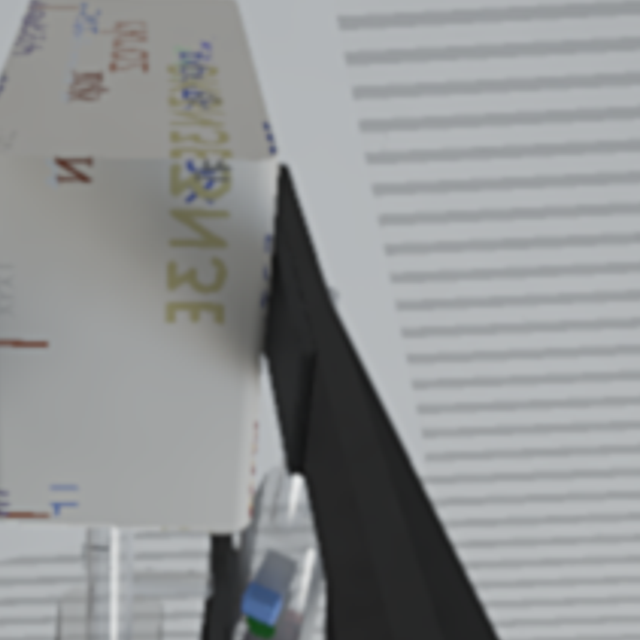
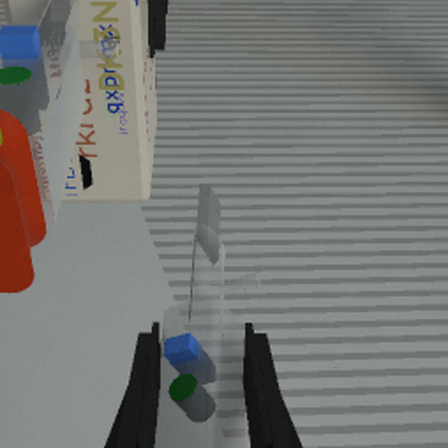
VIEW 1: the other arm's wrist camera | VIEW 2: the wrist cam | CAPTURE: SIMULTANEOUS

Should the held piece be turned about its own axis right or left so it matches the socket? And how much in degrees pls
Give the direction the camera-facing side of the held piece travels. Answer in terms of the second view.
Right, 26°

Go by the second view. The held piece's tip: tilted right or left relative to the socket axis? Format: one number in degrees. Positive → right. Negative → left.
+1

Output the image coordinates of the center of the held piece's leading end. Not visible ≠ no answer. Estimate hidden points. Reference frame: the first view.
[327, 301]

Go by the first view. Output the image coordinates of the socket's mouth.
[119, 307]

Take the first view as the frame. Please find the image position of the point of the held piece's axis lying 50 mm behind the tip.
[284, 551]

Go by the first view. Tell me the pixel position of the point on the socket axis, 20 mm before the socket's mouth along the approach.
[117, 427]

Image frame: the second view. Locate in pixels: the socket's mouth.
[86, 172]

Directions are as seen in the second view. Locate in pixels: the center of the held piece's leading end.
[211, 195]

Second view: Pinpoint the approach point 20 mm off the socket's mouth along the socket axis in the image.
[74, 223]

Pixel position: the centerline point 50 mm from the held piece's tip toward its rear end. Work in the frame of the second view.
[204, 366]

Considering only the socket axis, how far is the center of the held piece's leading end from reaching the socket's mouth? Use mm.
1.3 mm

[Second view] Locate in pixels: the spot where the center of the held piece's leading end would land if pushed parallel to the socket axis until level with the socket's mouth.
[211, 192]

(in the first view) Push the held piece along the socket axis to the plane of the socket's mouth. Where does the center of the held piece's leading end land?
[328, 293]
